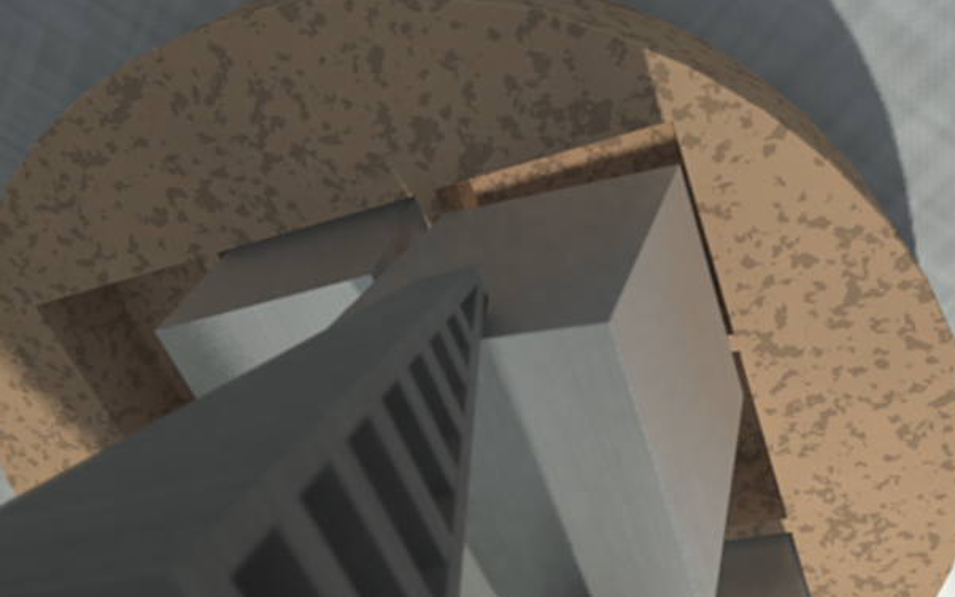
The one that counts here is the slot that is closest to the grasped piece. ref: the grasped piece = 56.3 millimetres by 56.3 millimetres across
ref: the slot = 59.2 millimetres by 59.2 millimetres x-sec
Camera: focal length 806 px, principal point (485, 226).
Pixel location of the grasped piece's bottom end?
(590, 302)
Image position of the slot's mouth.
(585, 262)
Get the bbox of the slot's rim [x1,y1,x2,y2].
[433, 120, 734, 379]
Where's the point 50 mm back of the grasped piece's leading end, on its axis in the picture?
(522, 436)
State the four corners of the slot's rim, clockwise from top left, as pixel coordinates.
(433, 189), (672, 120), (734, 334), (514, 379)
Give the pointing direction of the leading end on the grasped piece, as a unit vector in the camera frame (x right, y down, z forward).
[0.35, -0.40, 0.85]
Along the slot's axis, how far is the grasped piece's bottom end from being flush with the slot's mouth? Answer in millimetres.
16.6 mm
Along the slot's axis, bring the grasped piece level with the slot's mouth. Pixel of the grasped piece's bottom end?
(592, 266)
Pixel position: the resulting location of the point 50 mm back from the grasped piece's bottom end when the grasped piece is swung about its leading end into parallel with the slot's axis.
(578, 453)
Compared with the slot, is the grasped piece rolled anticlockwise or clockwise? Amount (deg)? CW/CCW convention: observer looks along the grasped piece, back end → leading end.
0.0°
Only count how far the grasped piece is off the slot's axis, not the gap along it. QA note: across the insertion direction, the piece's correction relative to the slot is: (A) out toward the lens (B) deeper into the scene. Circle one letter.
A
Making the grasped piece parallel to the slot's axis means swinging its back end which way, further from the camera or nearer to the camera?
Further
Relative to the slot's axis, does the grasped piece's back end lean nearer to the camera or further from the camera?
Nearer
